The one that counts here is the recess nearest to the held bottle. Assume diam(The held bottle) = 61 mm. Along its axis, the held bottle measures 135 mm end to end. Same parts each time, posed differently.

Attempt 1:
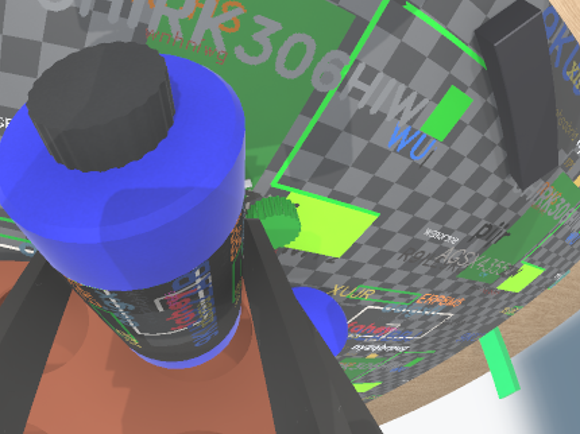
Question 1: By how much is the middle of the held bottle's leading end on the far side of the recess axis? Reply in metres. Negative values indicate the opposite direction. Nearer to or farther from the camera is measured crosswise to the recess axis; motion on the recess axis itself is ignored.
+0.0011

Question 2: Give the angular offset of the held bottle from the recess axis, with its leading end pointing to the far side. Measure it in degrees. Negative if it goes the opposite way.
+9
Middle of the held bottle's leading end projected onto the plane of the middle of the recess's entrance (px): (178, 324)
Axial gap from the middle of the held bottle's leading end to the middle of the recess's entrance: 0.0161 m

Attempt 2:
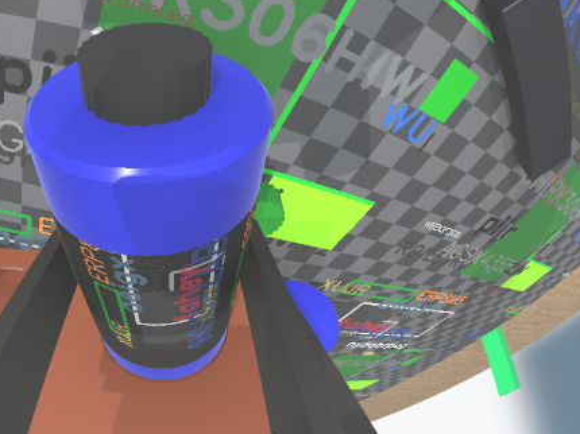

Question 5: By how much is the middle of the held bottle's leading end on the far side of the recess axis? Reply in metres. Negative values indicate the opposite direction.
0.0000

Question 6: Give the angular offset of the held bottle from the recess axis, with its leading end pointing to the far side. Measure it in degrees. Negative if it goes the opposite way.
0
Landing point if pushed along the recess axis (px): (163, 321)
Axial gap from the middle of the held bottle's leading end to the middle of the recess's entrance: 0.0001 m

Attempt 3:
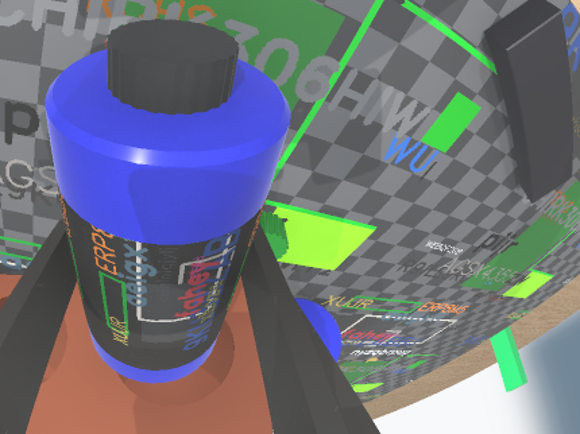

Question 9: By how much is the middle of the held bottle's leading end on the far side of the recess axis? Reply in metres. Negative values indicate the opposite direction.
+0.0064

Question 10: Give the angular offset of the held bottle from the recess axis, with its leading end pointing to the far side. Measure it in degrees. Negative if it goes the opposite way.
-2
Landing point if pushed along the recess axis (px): (156, 337)
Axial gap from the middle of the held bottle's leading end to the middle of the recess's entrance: 0.0163 m

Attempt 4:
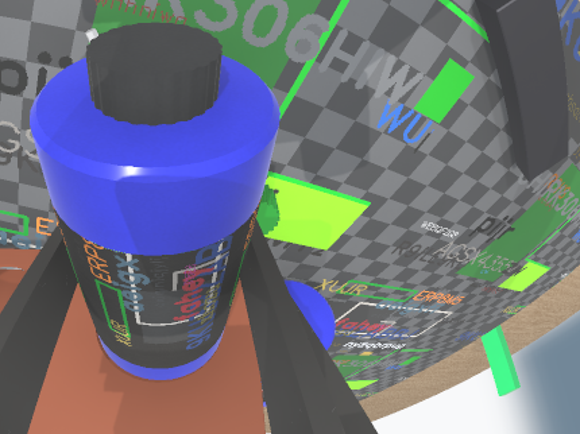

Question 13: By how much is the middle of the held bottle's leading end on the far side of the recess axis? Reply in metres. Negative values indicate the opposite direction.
-0.0007
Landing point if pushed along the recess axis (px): (160, 322)
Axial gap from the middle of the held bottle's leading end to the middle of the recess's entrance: 0.0009 m
